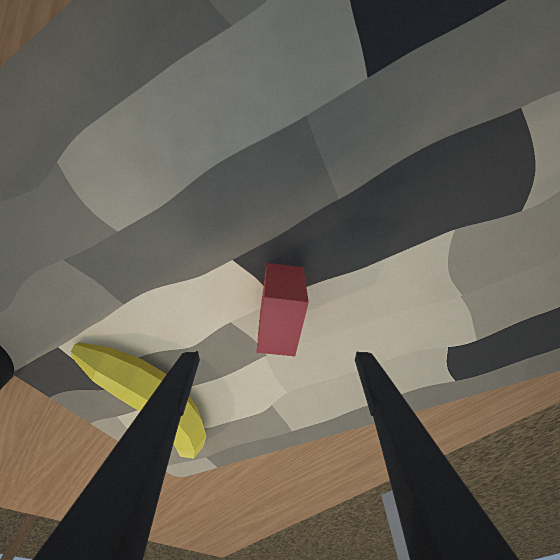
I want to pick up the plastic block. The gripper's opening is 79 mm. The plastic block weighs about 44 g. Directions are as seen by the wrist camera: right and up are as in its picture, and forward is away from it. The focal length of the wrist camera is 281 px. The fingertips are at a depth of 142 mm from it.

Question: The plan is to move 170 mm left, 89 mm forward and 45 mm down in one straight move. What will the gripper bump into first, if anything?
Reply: The banana
